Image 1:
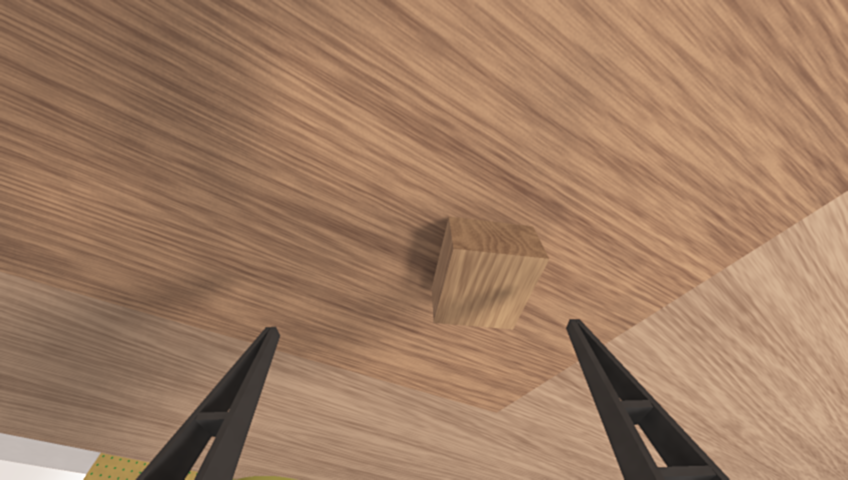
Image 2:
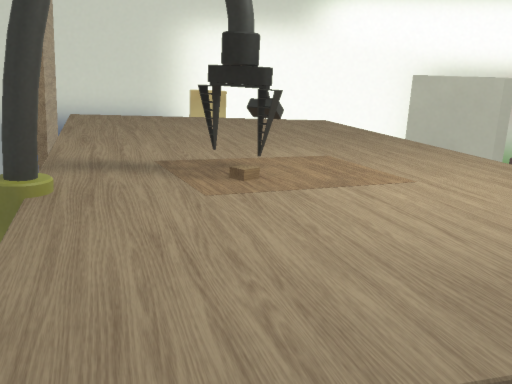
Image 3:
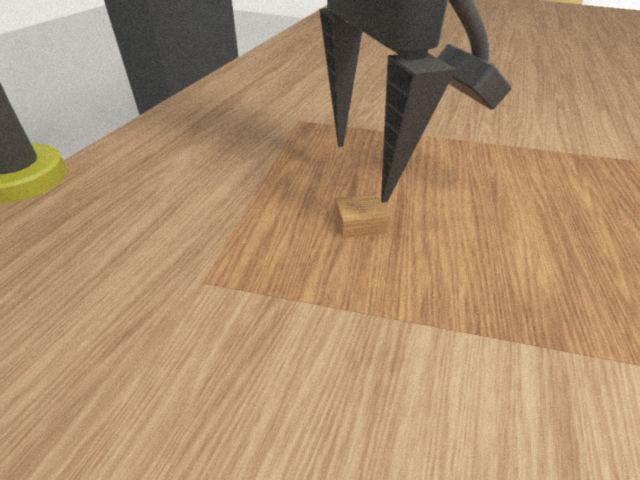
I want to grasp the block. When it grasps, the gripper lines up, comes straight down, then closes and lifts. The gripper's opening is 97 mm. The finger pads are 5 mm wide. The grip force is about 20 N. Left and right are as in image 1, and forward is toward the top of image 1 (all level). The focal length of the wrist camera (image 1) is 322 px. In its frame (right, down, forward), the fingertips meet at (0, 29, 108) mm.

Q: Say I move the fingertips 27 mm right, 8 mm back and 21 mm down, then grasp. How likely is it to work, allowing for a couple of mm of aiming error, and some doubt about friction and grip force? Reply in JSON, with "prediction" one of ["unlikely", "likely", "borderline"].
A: {"prediction": "borderline"}

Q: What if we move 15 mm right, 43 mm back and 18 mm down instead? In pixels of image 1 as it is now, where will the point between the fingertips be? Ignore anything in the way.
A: (455, 351)

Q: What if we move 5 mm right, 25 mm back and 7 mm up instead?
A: (438, 385)

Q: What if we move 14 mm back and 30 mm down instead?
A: (422, 290)

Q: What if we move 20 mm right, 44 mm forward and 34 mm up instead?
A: (548, 332)

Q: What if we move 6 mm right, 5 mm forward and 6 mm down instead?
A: (440, 305)

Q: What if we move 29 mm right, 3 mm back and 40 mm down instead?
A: (487, 255)
